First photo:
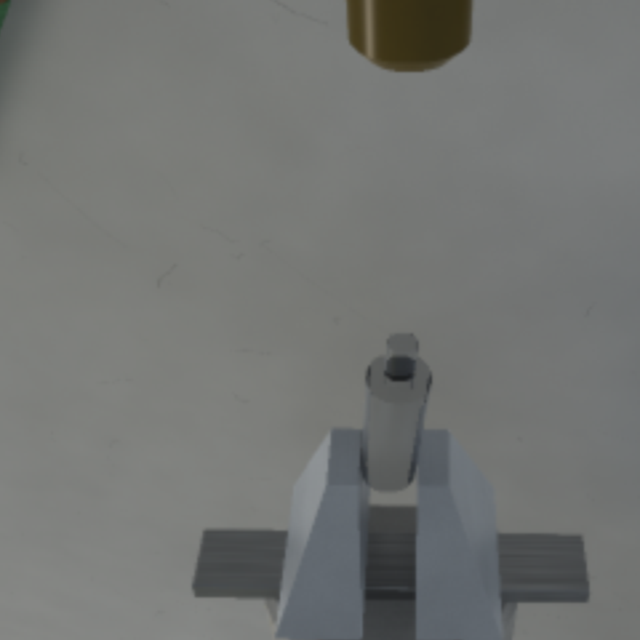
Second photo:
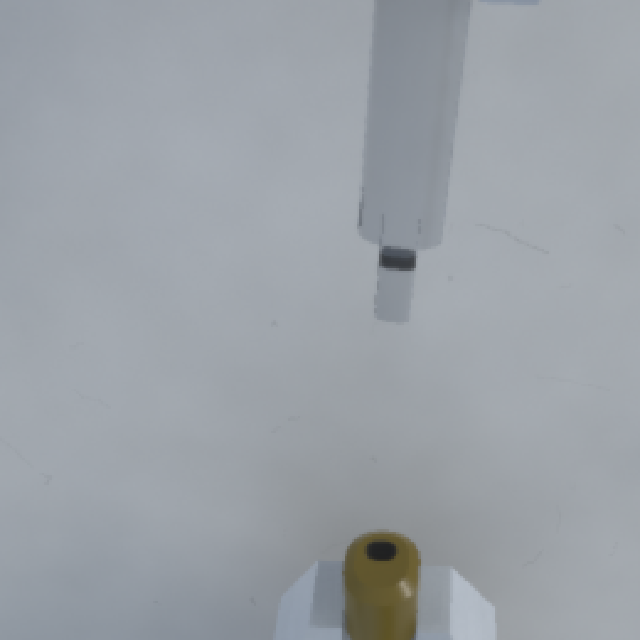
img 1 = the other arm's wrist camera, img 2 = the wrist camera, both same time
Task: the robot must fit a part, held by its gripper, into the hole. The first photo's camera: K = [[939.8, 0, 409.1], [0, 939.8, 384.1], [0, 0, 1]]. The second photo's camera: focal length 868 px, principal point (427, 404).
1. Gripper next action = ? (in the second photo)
Swing the part's back end 5 degrees left and 16 degrees toward the camera, pivoting on its leading end. Twist it 3 degrees counterclockwise, as seen from its back end. Shift the part 2 mm left and 4 mm toward the camera. Then slide it straight in.
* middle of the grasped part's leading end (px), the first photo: (403, 342)
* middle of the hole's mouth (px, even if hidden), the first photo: (411, 39)
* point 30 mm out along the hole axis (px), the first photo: (411, 226)
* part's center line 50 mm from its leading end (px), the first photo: (390, 454)
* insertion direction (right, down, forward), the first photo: [0.00, -0.69, -0.72]
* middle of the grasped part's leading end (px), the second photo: (391, 317)
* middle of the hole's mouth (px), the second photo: (381, 550)
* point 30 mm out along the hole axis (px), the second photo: (381, 455)
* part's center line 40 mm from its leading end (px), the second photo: (418, 47)
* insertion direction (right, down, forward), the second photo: [-0.04, 0.69, 0.72]
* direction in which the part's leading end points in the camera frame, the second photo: [-0.11, 0.86, 0.50]
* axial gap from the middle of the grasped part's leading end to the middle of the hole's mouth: 59 mm
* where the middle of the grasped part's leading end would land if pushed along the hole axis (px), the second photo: (389, 533)
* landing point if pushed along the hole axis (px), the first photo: (401, 24)
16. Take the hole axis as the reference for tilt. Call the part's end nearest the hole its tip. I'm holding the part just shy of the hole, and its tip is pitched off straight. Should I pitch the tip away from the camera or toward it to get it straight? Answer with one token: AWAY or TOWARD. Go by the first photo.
AWAY
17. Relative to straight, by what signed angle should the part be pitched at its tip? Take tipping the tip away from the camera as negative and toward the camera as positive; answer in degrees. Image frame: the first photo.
-16°
